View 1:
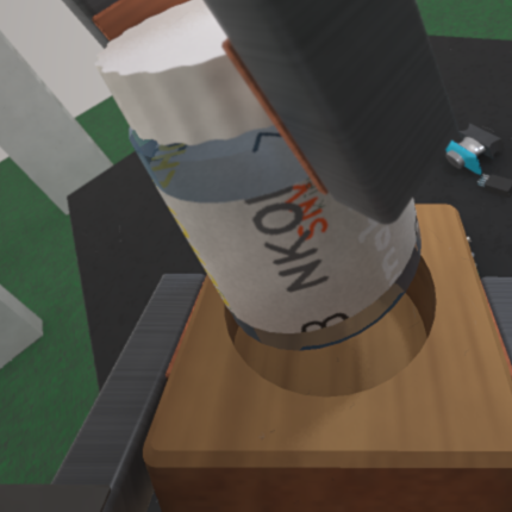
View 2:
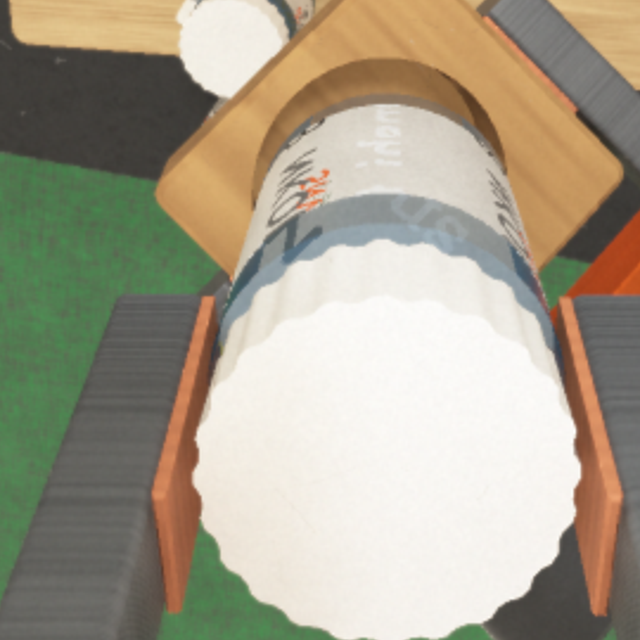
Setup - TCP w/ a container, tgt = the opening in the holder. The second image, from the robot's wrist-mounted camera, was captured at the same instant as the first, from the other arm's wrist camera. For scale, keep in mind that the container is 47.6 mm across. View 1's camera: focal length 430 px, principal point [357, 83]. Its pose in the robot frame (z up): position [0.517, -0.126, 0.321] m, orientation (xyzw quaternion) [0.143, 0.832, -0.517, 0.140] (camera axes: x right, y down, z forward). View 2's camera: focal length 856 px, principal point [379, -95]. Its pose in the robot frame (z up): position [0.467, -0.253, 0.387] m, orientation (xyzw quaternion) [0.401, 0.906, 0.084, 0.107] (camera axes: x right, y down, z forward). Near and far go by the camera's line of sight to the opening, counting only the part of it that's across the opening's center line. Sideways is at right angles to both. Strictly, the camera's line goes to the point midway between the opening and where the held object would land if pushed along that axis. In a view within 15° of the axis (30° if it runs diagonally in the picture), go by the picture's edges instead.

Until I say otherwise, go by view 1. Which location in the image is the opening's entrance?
[331, 284]
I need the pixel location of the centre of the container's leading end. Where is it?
[325, 255]
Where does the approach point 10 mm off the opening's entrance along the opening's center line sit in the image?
[331, 255]
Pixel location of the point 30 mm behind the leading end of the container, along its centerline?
[287, 158]
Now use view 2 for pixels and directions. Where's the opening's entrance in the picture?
[382, 188]
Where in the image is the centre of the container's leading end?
[386, 209]
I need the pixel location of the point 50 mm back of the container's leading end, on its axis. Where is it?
[386, 396]
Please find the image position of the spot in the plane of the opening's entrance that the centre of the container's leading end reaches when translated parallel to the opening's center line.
[377, 195]
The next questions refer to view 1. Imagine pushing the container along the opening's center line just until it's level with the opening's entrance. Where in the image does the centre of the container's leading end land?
[325, 285]
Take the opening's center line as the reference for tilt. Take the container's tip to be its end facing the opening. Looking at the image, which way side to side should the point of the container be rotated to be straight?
Left
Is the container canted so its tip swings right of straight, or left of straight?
Right
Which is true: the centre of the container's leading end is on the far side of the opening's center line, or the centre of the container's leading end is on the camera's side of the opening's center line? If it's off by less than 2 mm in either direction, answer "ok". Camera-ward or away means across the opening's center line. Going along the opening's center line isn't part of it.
ok
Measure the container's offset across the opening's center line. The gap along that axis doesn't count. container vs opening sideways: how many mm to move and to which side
1.7 mm, right
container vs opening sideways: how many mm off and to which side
1.7 mm, left
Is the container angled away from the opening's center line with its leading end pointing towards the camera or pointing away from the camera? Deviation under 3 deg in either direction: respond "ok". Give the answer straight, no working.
ok
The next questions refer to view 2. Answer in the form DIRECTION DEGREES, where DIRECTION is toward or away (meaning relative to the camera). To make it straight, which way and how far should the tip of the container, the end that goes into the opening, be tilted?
away 6
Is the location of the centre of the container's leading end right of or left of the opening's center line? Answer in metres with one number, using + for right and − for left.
-0.0015
